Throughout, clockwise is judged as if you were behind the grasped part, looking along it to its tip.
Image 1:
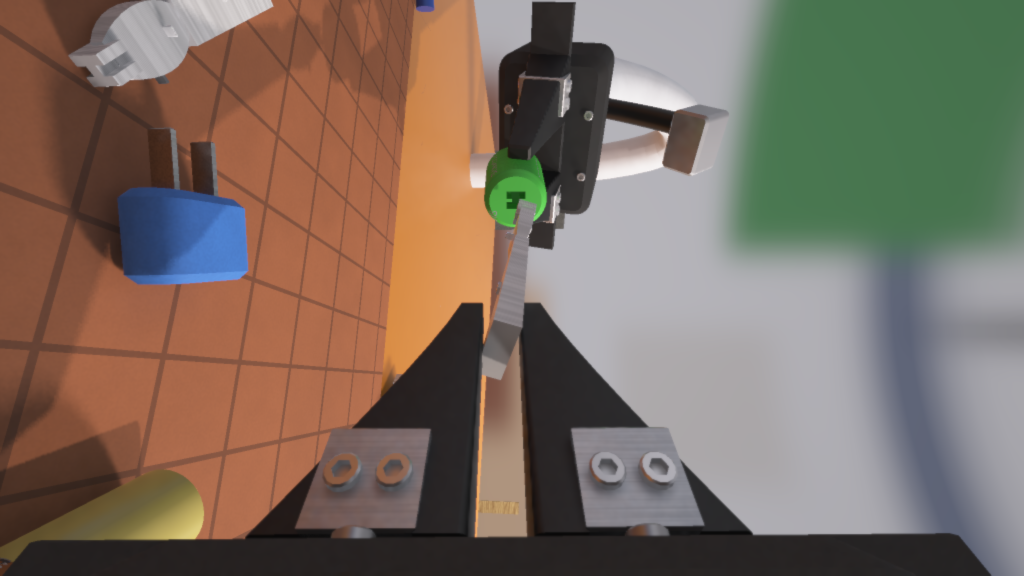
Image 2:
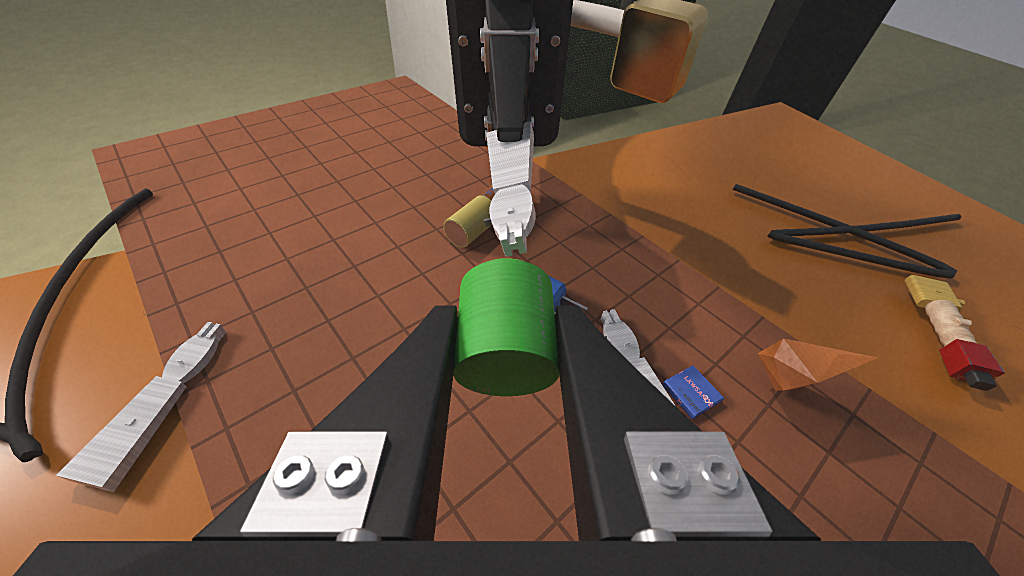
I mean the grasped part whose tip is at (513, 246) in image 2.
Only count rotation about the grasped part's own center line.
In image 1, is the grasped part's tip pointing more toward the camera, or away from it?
Away
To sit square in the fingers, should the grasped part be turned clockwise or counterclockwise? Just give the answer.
Counterclockwise
